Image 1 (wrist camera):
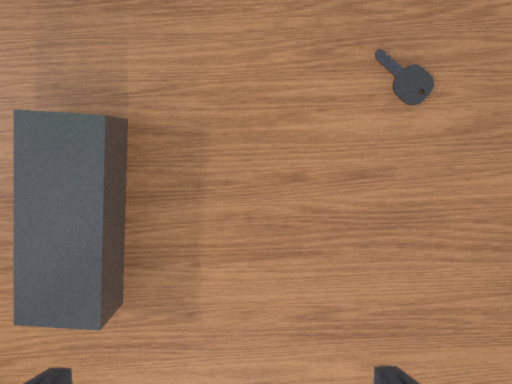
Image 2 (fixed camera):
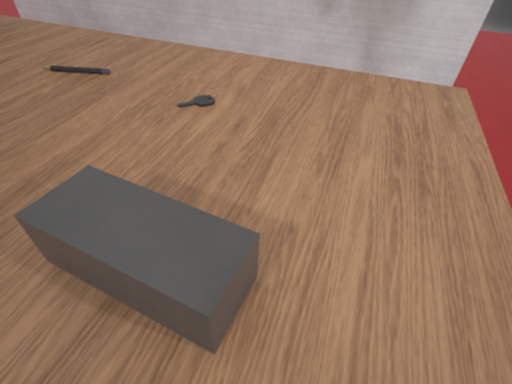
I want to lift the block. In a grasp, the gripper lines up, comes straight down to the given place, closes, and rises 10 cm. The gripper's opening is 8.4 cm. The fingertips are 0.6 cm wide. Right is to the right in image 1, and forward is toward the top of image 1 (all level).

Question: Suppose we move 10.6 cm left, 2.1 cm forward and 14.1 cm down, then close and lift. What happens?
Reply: It's held firmly, and lifts cleanly.
